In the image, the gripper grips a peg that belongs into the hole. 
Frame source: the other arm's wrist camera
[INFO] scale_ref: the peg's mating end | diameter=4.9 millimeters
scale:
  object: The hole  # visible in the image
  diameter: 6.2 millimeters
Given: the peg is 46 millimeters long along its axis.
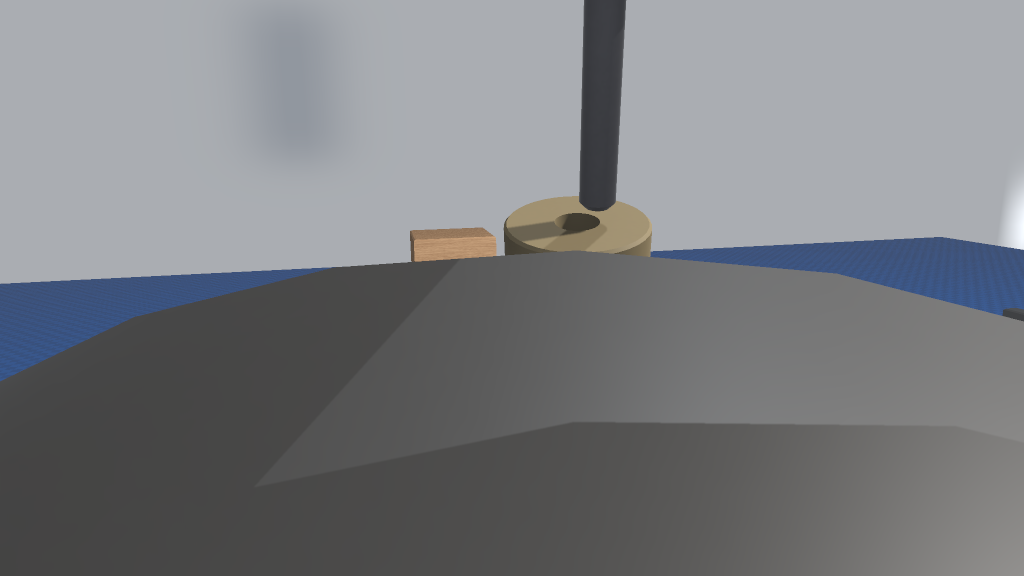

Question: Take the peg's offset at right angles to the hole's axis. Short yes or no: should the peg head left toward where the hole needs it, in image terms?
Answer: Yes
